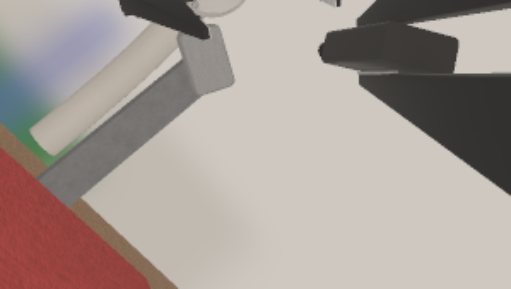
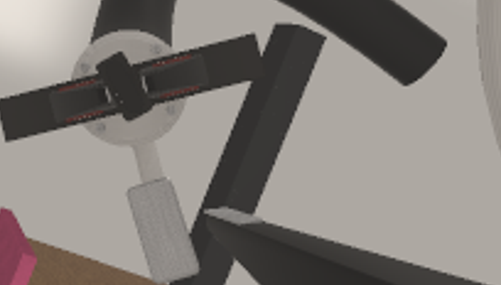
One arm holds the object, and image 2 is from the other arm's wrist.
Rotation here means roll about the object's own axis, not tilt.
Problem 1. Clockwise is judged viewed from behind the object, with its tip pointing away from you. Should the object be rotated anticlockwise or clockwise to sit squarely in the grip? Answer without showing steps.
anticlockwise

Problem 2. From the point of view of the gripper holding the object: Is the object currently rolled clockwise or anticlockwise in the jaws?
clockwise

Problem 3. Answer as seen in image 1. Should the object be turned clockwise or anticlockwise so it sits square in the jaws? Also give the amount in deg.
anticlockwise, 15°

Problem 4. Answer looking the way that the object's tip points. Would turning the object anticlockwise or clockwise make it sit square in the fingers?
anticlockwise
